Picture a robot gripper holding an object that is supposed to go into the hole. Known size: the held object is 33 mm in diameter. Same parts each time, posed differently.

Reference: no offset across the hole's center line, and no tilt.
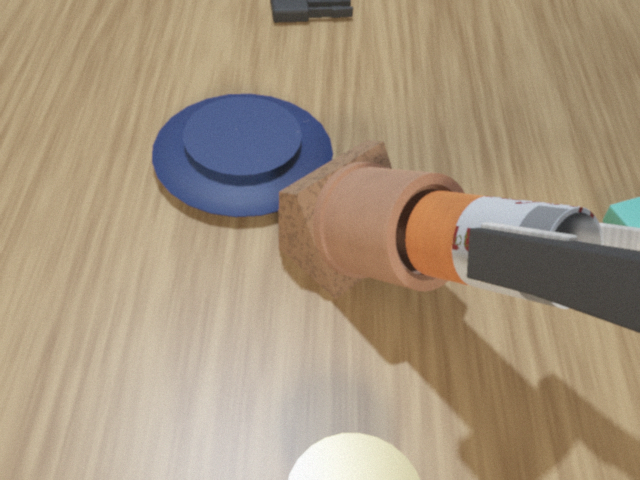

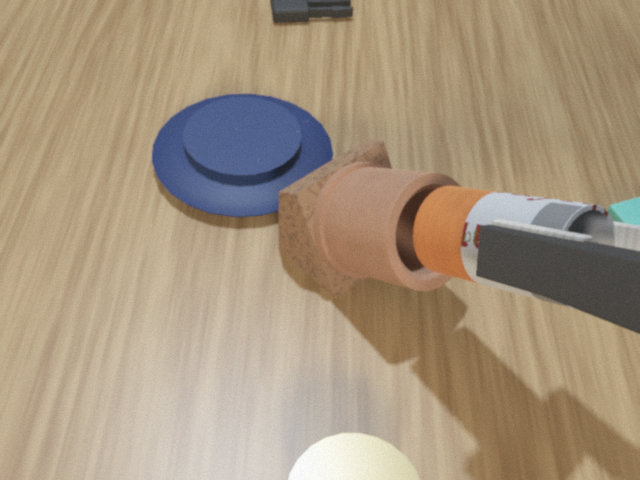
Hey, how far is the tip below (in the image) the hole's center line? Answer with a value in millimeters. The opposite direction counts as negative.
-2.1
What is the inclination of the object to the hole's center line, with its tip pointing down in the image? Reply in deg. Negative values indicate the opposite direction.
-1.0
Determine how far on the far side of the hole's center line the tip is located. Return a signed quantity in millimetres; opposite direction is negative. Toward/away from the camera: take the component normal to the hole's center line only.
-2.4
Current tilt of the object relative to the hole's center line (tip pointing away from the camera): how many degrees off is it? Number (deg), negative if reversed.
+0.2
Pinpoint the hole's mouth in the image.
(431, 232)
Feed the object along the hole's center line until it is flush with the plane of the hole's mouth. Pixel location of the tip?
(428, 226)
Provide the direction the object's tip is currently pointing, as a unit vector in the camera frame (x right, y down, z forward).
[-0.59, -0.15, 0.79]

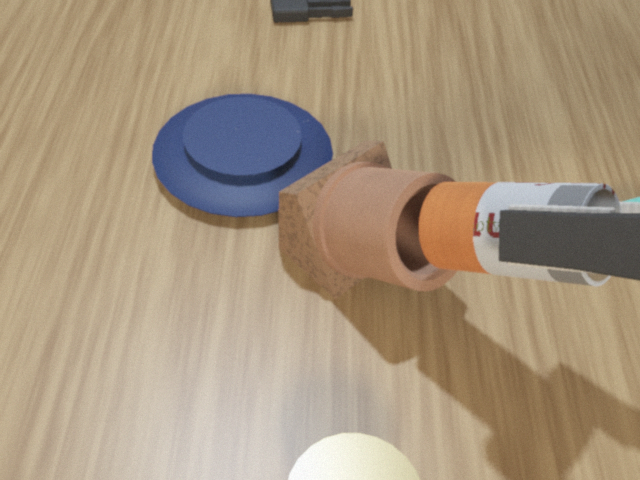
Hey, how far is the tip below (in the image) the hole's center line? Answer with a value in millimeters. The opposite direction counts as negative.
-3.6
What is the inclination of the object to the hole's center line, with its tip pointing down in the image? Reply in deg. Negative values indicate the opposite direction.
+4.8
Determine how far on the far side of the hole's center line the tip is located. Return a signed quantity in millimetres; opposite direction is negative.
-0.8
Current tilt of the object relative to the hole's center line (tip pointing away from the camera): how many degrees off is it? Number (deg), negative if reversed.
-6.9
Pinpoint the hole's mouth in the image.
(431, 232)
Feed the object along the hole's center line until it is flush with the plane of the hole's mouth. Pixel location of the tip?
(431, 223)
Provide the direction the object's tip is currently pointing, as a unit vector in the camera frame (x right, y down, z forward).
[-0.70, -0.07, 0.71]

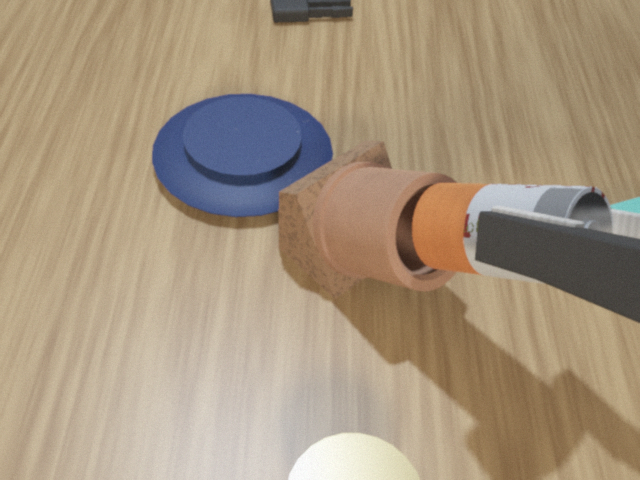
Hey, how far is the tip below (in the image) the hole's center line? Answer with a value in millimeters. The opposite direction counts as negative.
-3.1
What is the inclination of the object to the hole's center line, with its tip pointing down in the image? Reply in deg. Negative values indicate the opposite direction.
+3.8
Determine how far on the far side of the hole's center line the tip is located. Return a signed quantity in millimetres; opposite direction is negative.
-0.5
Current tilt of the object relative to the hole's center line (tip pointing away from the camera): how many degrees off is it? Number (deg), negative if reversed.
-4.2
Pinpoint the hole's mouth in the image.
(431, 232)
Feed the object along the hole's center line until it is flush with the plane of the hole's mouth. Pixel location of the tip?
(431, 224)
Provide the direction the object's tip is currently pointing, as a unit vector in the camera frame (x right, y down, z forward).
[-0.66, -0.08, 0.75]
